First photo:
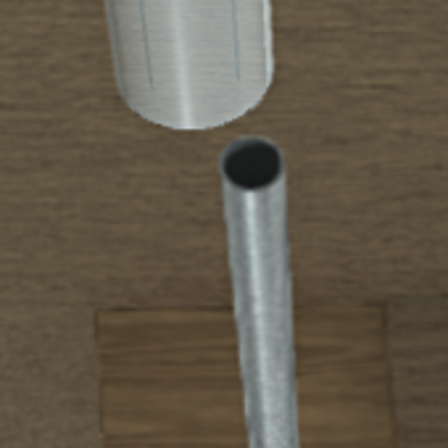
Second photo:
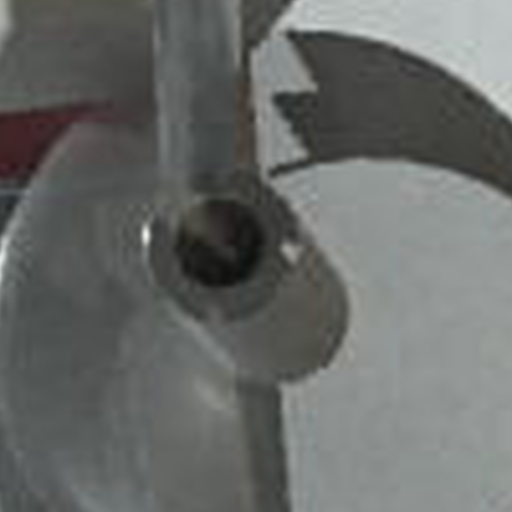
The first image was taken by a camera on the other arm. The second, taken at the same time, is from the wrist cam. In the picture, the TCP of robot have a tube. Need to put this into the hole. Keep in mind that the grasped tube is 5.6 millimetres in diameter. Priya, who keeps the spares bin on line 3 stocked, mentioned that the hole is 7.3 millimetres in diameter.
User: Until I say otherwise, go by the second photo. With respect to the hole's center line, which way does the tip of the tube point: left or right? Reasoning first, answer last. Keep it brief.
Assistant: Tip at (197,158)
30 mm back along its center line: (196,49)
If it were straight, that would be at (123,62)
The difference has a component of 71.3 px right
At about 14.44 px/mm, that's 71.3 / 14.44 = 4.9 mm
Its rear end leans asin(4.9 / 30) = 9° that way, so its tip points left
=> Left

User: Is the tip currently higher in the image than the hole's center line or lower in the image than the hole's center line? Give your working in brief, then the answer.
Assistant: Tip at (197,158), hole at (219,243)
Gap along the axis ≈ 12.0 mm
Pushed straight in, it lands at (223,191)
Its miss has a component of 51.7 px up in the image
Scale that way ≈ 12.43 px/mm
Offset = 51.7 / 12.43 = 4.2 mm
=> Higher

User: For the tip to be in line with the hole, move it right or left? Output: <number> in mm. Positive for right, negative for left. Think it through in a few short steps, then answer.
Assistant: Tip at (197,158), hole at (219,243)
Gap along the axis ≈ 12.0 mm
Pushed straight in, it lands at (223,191)
Its miss has a component of 3.0 px right
Scale that way ≈ 12.56 px/mm
Offset = 3.0 / 12.56 = 0.2 mm
=> -0.2

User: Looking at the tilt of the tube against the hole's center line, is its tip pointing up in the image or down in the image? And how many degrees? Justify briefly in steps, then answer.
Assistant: Tip at (197,158)
30 mm back along its center line: (196,49)
If it were straight, that would be at (123,62)
The difference has a component of 13.1 px up in the image
At about 14.19 px/mm, that's 13.1 / 14.19 = 0.9 mm
Its rear end leans asin(0.9 / 30) = 2° that way, so its tip points down in the image
=> Down, 2 deg
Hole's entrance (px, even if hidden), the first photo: (194,73)
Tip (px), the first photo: (251,163)
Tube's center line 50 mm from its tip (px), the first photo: (271,410)
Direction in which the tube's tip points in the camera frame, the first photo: [-0.02, -0.33, -0.94]
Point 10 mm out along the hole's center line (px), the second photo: (198,217)
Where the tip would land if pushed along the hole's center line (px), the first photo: (245,62)

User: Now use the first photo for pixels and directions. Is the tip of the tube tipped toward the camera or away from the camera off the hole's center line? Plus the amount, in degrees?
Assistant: Toward, 10 deg

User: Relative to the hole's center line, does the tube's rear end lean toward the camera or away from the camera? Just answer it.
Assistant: Away
